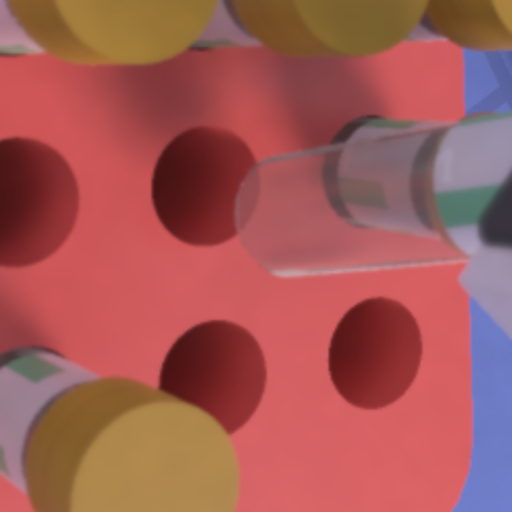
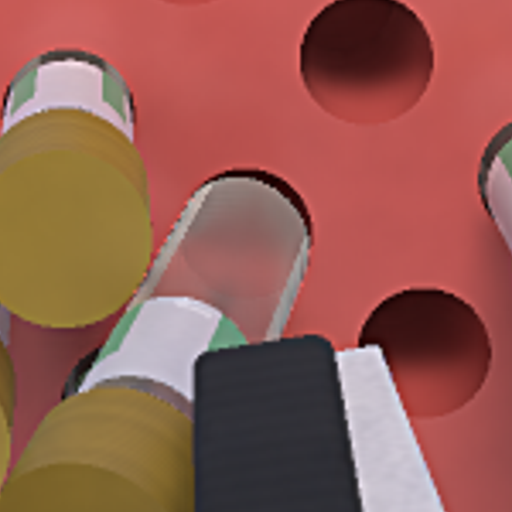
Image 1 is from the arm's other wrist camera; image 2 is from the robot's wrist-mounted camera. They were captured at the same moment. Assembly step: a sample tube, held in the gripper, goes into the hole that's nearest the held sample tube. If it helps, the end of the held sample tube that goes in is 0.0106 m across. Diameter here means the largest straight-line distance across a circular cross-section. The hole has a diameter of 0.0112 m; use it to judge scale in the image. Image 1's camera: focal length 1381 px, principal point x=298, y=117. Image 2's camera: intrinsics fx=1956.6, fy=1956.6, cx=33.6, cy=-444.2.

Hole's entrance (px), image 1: x=206, y=186
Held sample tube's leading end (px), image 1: x=277, y=216
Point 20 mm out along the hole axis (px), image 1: x=319, y=203
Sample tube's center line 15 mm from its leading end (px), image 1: x=400, y=200
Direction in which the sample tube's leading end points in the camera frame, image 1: [-0.66, 0.14, 0.74]
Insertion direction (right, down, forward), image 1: [-0.51, -0.03, 0.86]
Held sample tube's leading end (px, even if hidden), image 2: x=245, y=238
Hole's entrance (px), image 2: x=246, y=233
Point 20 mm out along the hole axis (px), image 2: x=265, y=337
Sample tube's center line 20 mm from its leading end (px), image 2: x=192, y=349
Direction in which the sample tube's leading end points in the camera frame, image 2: [0.29, -0.06, 0.96]
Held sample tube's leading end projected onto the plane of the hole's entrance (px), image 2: x=237, y=196
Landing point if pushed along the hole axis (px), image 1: x=230, y=207

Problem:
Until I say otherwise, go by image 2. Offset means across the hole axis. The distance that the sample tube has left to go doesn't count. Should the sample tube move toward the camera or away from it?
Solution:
away

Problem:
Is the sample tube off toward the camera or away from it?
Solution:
toward

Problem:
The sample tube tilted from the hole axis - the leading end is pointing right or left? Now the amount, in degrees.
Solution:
14.7° right

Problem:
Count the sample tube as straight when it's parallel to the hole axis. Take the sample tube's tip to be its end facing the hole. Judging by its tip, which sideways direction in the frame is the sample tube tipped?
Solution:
Right
